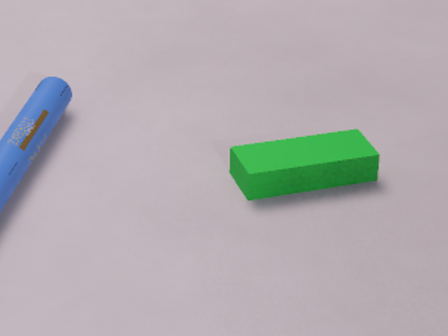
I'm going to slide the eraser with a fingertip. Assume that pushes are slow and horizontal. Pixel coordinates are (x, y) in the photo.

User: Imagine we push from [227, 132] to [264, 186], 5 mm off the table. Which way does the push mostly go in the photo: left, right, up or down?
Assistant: down

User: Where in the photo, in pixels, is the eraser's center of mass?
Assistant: [304, 163]

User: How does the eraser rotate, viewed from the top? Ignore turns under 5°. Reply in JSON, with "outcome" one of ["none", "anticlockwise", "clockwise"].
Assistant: {"outcome": "anticlockwise"}
